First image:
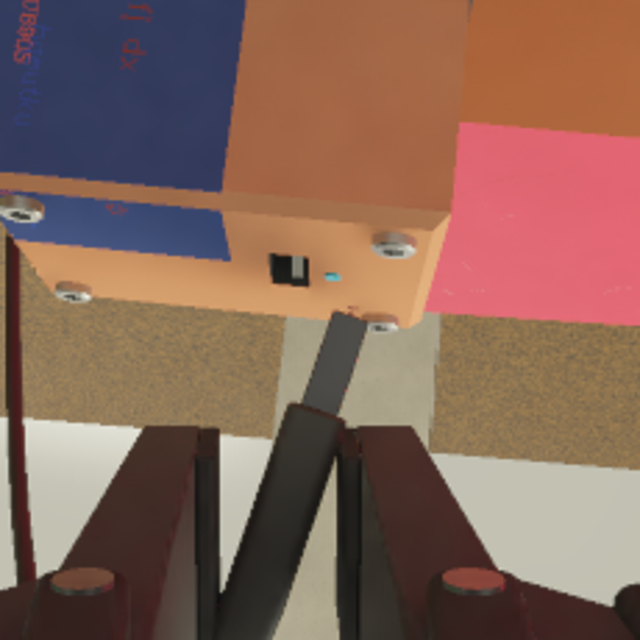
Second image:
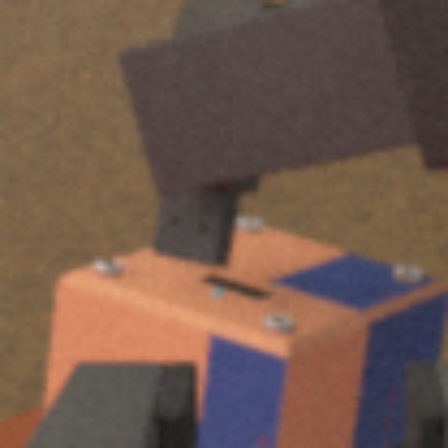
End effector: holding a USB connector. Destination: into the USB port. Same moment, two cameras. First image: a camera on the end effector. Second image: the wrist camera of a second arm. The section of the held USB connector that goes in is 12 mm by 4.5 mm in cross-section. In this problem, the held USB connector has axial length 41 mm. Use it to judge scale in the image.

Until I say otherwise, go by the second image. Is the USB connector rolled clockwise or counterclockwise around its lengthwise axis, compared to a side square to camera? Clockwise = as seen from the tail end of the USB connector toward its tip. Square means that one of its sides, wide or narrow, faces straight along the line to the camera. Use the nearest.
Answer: clockwise
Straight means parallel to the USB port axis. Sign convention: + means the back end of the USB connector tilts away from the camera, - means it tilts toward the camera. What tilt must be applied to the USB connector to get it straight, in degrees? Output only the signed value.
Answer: -13
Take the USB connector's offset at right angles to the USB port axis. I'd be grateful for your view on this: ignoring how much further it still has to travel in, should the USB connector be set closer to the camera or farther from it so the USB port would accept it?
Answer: farther
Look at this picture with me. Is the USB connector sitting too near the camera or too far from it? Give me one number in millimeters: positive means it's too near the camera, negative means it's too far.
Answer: +4.3 mm
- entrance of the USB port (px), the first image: (289, 271)
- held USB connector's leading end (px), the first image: (349, 323)
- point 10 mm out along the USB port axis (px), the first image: (280, 352)
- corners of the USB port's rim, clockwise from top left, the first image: (267, 253), (309, 257), (309, 287), (271, 283)
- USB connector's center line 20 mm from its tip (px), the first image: (296, 480)
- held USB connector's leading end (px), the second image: (190, 261)
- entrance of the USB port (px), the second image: (236, 287)
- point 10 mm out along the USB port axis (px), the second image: (244, 226)
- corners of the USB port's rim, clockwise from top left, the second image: (196, 279), (213, 274), (276, 294), (260, 300)
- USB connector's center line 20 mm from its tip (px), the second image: (211, 133)
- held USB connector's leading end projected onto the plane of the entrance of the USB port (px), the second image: (186, 289)
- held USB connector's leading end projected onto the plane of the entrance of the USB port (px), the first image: (353, 287)
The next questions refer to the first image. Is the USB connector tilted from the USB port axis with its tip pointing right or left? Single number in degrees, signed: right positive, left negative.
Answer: +13
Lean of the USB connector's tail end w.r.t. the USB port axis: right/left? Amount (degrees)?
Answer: 13° left
